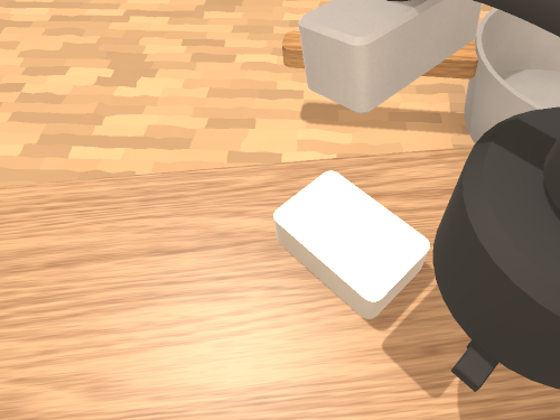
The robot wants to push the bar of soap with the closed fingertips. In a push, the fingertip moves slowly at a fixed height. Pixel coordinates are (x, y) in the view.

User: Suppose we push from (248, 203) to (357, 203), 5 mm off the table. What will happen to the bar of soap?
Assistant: It slides, and turns clockwise by about 30° (seen from above).
